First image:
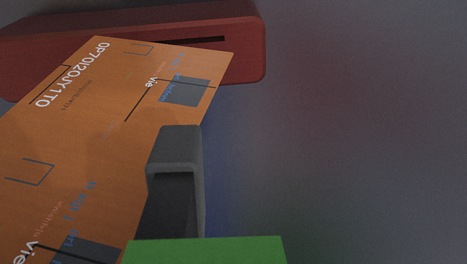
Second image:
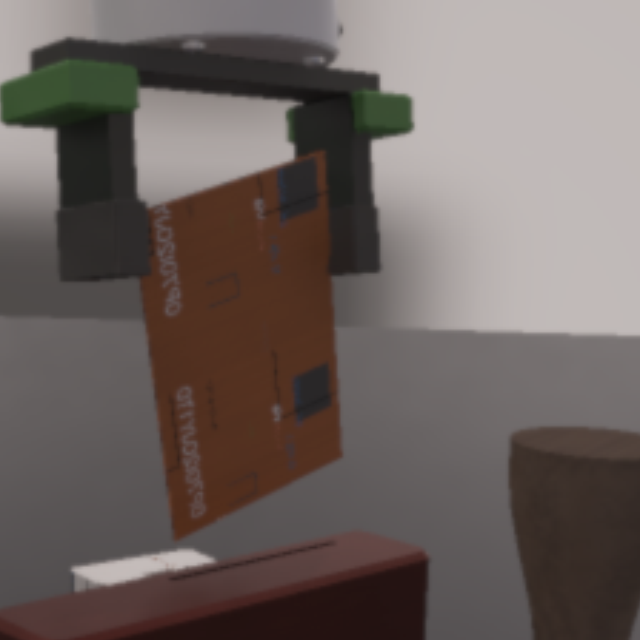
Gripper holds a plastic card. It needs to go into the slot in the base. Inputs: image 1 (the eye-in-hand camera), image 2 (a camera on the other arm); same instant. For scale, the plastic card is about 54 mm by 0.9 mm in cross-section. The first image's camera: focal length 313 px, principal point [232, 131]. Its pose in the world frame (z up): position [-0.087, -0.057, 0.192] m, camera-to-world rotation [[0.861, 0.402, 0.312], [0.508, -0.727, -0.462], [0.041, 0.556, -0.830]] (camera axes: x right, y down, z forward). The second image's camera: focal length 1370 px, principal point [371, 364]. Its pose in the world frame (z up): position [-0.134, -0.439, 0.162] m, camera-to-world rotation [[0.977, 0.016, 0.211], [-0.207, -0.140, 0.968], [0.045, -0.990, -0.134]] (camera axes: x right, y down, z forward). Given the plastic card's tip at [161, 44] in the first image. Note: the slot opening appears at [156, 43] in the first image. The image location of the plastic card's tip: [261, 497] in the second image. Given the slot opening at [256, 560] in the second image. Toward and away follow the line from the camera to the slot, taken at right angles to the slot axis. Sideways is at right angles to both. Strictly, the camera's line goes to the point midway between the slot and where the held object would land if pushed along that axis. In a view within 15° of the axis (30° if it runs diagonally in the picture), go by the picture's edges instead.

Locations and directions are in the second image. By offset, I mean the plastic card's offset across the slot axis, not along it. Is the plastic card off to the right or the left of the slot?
It's off to the right.

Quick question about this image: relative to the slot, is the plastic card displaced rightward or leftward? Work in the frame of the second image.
It's displaced rightward.

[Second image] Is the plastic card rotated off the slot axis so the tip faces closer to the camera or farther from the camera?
Farther

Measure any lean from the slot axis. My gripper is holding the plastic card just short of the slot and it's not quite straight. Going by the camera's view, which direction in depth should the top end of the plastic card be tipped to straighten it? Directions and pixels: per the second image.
Away from the camera

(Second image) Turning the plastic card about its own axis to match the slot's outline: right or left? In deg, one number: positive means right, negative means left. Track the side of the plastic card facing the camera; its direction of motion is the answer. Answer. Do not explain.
4

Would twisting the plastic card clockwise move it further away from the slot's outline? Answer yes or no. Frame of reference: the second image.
Yes

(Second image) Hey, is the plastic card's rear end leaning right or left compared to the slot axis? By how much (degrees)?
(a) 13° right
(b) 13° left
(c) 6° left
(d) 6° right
c

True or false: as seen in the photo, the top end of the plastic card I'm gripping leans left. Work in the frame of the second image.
True

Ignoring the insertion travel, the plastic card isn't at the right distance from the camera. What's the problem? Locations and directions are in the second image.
It's too far from the camera.

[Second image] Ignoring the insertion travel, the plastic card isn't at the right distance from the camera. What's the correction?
Bring it closer to the camera.
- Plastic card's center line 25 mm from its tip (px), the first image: [127, 85]
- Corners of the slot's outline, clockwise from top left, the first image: [88, 46], [224, 35], [224, 41], [90, 52]
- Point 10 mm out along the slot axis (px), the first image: [152, 52]
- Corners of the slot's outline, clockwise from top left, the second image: [166, 578], [331, 541], [337, 543], [172, 581]
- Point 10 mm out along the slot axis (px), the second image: [258, 521]
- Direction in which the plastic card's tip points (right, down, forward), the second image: [0.04, 0.88, 0.47]
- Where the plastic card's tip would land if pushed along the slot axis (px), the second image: [259, 553]
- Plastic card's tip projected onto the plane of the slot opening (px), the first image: [166, 32]
